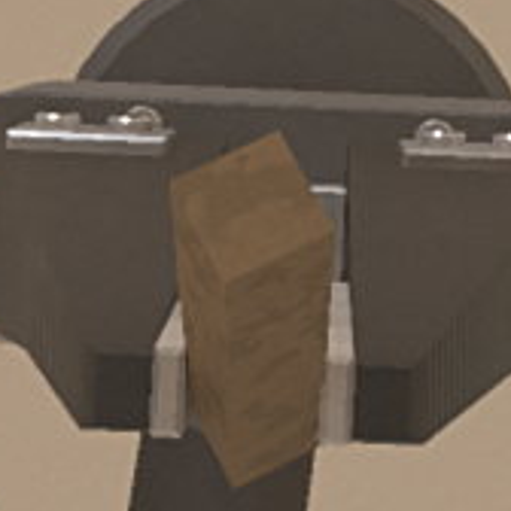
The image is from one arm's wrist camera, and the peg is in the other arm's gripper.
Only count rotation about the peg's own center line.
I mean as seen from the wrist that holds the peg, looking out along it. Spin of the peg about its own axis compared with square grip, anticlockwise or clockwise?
Clockwise

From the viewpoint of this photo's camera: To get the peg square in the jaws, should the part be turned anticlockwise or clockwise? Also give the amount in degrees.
Clockwise, 30 deg

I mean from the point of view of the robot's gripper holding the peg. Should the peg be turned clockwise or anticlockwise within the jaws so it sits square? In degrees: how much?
Anticlockwise, 30 deg

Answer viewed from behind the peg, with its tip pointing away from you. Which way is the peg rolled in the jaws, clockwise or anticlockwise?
Clockwise
